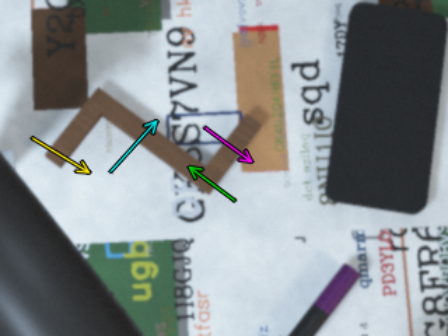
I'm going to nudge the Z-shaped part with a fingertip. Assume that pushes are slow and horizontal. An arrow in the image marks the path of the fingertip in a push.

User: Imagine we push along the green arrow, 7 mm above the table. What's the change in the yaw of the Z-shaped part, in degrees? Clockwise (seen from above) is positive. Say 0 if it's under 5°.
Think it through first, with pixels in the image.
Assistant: The push goes from [234, 200] to [189, 167].
In the image, it goes mostly left.
The center of mass is at [153, 141].
The push's line passes through the center of mass.
Pushing left, through the center of mass, slides it with almost no turn.
Answer: 0
